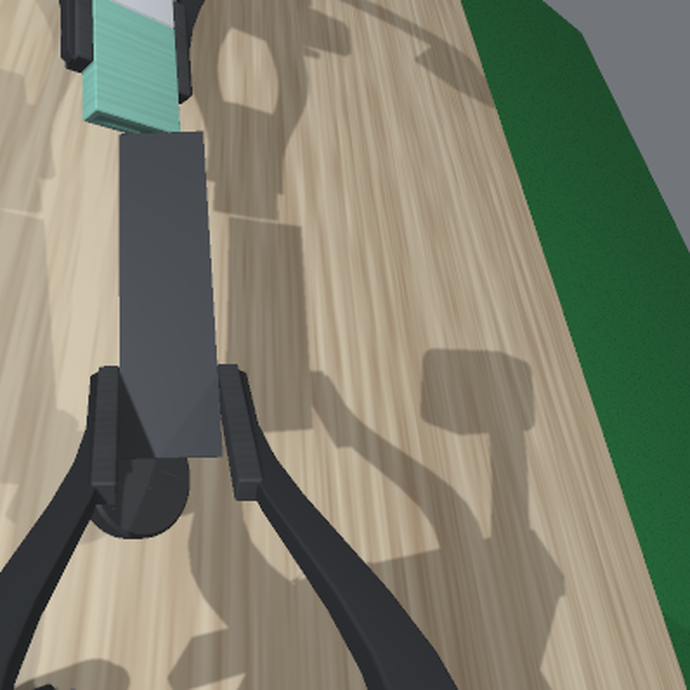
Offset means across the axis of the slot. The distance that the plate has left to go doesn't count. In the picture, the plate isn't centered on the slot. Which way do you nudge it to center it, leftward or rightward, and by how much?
Leftward, 8.0 mm
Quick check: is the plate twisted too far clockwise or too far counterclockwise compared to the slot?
counterclockwise
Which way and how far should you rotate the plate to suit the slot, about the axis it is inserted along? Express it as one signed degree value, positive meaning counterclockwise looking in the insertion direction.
-37.2°
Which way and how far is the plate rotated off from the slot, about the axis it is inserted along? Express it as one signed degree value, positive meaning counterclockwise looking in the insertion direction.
+37.2°
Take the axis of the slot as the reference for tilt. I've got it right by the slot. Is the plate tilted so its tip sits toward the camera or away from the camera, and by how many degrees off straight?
Tip away from the camera, 4.1°
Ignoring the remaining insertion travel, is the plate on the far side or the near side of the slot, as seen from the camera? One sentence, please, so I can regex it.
It is on the far side.
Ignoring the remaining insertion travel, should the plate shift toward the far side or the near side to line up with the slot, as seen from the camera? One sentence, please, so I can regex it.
It should shift toward the near side.
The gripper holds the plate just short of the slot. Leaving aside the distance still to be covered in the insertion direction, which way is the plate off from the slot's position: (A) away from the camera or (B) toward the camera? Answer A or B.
A
